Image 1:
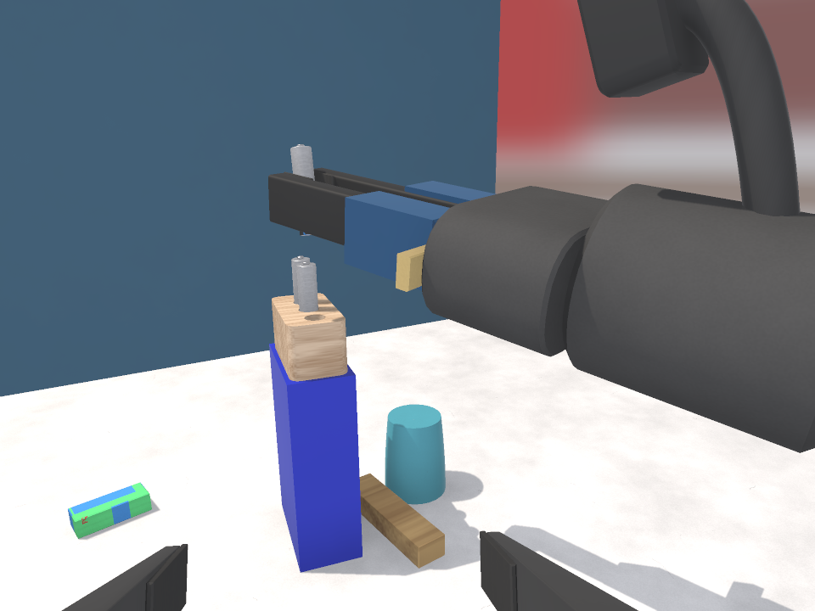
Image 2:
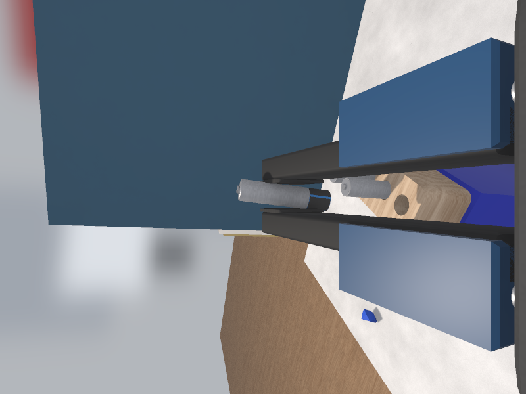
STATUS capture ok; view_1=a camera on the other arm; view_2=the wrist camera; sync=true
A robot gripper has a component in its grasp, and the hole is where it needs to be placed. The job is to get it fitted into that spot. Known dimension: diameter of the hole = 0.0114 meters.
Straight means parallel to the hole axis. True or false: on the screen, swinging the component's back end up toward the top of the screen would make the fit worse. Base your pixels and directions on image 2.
True

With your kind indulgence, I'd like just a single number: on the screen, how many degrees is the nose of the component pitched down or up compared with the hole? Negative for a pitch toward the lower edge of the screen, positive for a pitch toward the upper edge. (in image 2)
-4°

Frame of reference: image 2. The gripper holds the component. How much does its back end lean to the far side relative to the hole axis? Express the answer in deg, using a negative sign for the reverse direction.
9
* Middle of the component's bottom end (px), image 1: (310, 235)
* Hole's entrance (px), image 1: (314, 317)
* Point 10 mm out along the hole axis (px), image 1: (313, 299)
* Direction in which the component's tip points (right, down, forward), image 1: [0.09, 0.99, 0.11]
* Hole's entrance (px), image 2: (401, 205)
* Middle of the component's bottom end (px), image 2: (327, 201)
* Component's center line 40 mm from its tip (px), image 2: (247, 190)
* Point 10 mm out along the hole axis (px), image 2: (385, 204)
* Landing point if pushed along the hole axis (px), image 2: (401, 205)
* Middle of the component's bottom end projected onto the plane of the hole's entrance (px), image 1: (315, 317)
